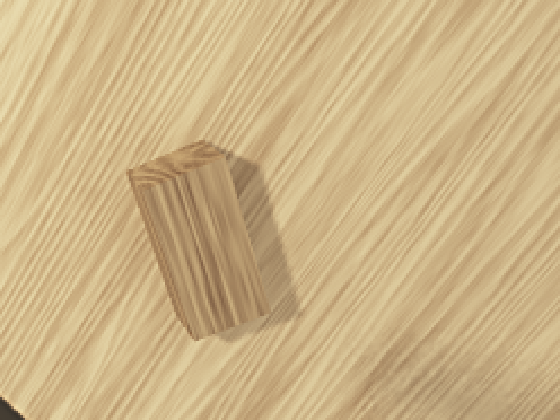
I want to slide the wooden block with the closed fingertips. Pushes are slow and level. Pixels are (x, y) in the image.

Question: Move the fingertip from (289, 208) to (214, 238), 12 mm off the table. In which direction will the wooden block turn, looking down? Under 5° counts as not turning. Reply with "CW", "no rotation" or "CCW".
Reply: no rotation

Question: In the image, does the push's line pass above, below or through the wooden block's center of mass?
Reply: Through it

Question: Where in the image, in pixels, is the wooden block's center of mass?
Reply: (198, 242)

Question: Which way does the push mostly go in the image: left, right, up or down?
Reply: left
